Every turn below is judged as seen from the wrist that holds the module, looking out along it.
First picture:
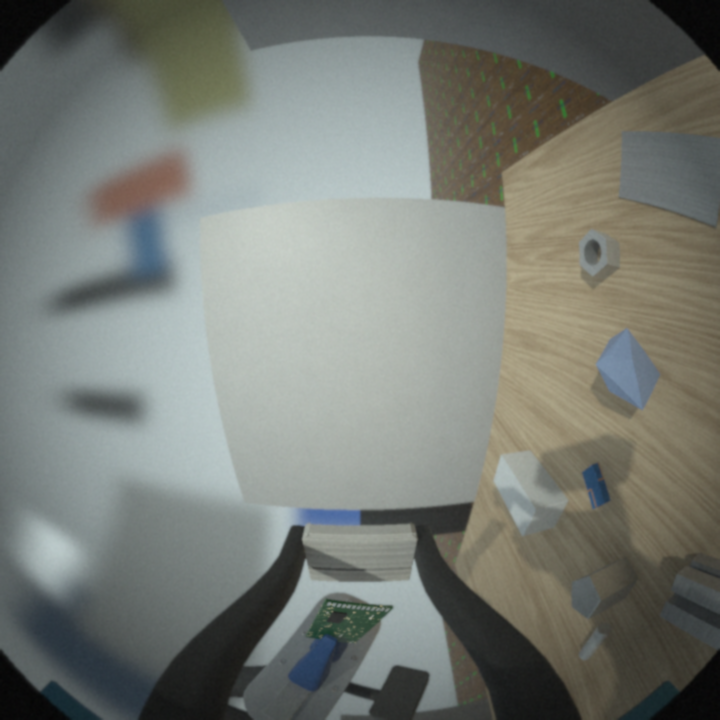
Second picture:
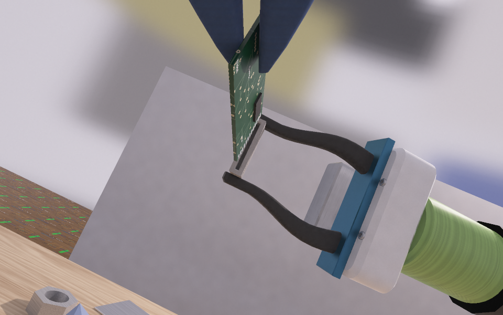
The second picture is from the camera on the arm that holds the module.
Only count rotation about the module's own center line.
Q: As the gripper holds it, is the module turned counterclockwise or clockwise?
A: clockwise

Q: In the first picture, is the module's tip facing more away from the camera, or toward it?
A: toward

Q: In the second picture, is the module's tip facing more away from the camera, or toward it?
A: away
